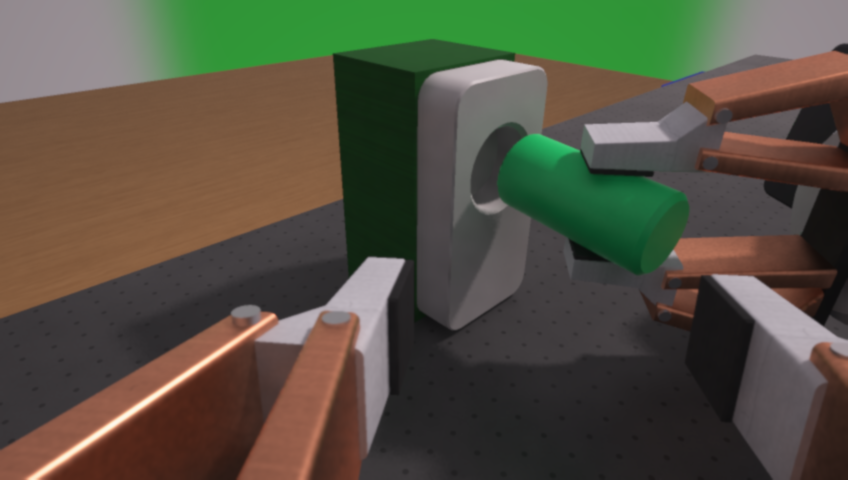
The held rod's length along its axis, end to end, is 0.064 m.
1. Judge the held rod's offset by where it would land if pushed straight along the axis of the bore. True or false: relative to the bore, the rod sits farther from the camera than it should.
True
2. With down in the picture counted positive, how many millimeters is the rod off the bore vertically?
-2.8 mm
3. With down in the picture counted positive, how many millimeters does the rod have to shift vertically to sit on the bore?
2.8 mm
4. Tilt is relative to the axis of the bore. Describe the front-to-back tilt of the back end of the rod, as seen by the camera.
Leaning toward the camera
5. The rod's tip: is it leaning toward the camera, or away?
away
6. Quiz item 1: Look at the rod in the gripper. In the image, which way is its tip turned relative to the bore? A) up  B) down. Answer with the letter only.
A
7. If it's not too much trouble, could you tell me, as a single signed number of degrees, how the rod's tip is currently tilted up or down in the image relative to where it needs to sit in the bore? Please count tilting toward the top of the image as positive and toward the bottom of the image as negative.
+5.6°
